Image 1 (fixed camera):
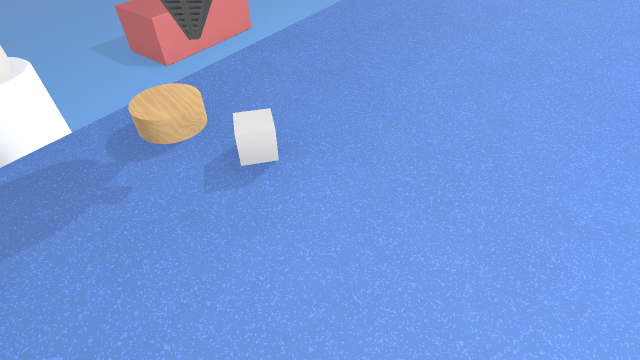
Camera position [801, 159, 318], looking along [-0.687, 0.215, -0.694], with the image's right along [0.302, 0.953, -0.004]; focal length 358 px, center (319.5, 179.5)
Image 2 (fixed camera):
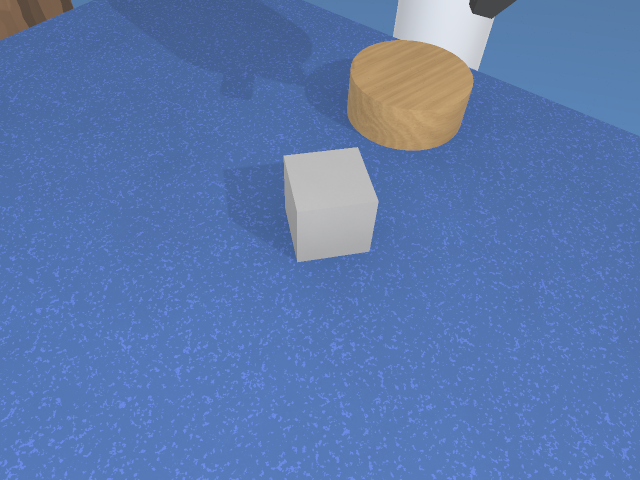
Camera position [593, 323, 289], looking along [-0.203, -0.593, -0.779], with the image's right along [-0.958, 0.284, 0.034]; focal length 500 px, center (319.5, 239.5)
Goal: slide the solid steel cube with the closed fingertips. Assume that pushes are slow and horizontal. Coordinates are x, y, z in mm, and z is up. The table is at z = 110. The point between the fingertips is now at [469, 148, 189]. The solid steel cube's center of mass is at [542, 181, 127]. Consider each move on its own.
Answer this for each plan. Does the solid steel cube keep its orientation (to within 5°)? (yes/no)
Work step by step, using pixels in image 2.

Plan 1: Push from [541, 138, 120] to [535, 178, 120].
Center of mass: [327, 204]
Path: [303, 152] to [339, 206]
Looking along the push, its line passes 7 mm left of the center of mass.
Pushing on the left turns it clockwise.
Answer: no

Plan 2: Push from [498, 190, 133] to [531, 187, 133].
Center of mass: [327, 204]
Path: [430, 189] to [355, 198]
Looking along the push, its line passes 5 mm left of the center of mass.
Pushing on the left turns it clockwise.
Answer: no

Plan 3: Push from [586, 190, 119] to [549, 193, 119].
Center of mass: [327, 204]
Path: [234, 252] to [319, 240]
Looking along the push, its line passes 13 mm right of the center of mass.
Pushing on the right turns it counterclockwise.
Answer: no

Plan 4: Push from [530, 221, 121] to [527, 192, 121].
Center of mass: [327, 204]
Path: [384, 278] to [365, 225]
Looking along the push, its line passes 15 mm right of the center of mass.
Pushing on the right turns it counterclockwise.
Answer: no
